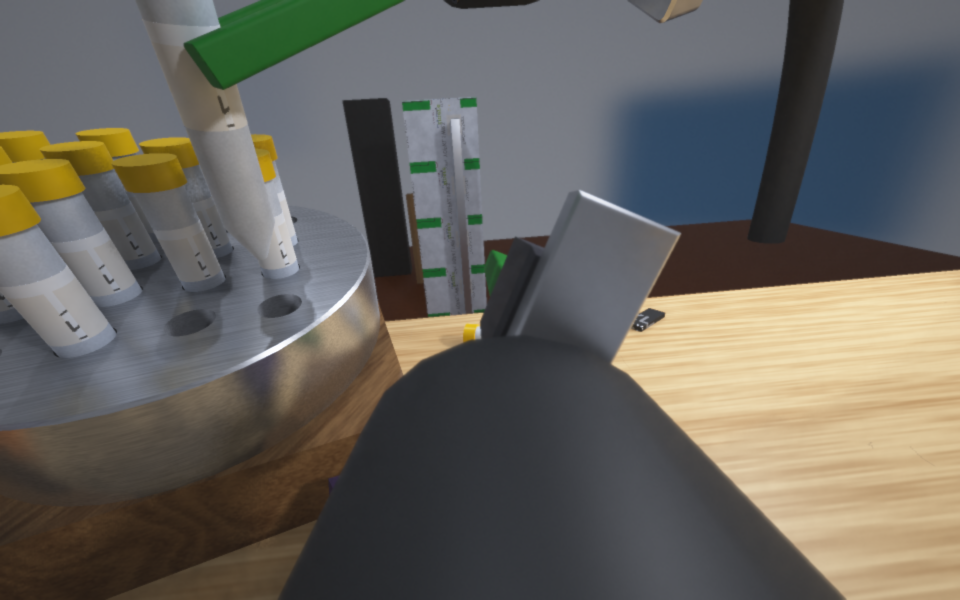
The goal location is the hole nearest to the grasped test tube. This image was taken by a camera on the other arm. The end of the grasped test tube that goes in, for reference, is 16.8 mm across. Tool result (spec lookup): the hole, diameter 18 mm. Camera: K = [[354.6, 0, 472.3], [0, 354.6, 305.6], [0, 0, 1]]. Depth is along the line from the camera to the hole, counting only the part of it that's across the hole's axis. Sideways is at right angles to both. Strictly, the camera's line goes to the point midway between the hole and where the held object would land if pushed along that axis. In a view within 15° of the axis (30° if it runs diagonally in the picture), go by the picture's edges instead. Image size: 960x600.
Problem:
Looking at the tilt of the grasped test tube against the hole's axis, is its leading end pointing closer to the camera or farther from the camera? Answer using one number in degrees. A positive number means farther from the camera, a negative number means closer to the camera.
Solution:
7
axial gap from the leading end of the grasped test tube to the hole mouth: 23.7 mm
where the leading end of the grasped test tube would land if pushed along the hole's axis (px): [278, 304]

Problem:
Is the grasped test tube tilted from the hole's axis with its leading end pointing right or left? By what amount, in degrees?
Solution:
left, 1°

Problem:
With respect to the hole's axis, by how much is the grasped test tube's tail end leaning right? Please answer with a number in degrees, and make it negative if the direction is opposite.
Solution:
1
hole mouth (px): [279, 305]
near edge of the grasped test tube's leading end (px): [262, 259]
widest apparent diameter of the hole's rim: 46 px
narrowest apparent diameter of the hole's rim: 22 px
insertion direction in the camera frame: [-0.03, 0.81, 0.58]
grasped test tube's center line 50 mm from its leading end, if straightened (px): [211, 118]
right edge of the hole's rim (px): [301, 299]
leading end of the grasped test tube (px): [261, 256]
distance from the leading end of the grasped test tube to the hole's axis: 0.9 mm
